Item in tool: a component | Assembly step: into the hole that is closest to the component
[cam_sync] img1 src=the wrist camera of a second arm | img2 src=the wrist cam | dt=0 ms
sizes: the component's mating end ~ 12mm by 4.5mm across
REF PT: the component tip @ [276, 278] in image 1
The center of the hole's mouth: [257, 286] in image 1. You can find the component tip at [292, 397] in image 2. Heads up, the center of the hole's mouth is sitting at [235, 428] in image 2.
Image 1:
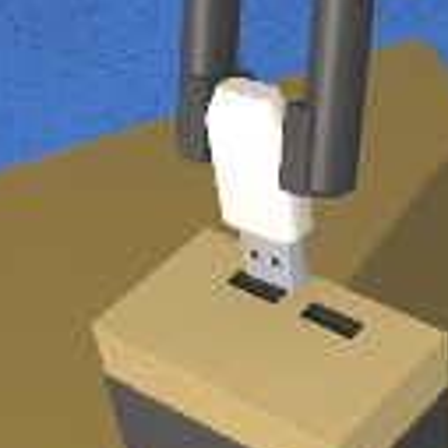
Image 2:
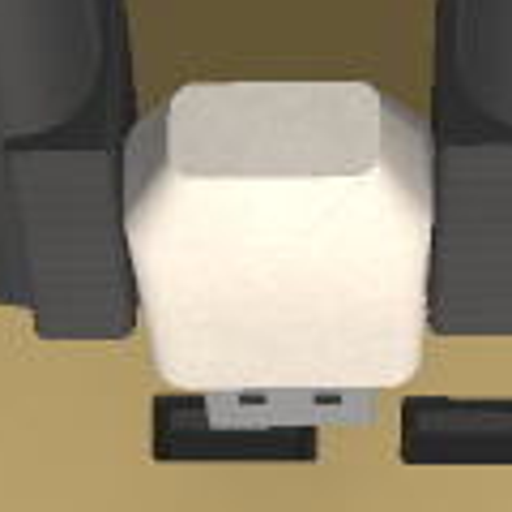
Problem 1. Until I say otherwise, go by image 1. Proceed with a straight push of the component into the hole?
Not yet. Swing the component's tail end 8° toward the camera, pivoting on its tip. Shift the component 4.0 mm left and 1.7 mm away from the camera. Then guide it straight in.
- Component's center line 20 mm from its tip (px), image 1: [263, 186]
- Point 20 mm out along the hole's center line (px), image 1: [243, 204]
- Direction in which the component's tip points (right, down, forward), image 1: [0.08, 0.77, 0.63]
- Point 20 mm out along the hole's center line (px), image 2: [248, 350]
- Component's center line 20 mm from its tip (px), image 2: [284, 279]
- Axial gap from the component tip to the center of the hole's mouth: 2.6 mm
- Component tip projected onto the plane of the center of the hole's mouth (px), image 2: [289, 406]
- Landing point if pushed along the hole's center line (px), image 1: [278, 288]

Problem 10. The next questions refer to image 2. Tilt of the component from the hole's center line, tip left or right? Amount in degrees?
Right, 5°

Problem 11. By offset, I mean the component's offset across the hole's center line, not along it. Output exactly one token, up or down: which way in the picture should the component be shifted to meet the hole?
down

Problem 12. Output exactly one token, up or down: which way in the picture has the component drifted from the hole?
up
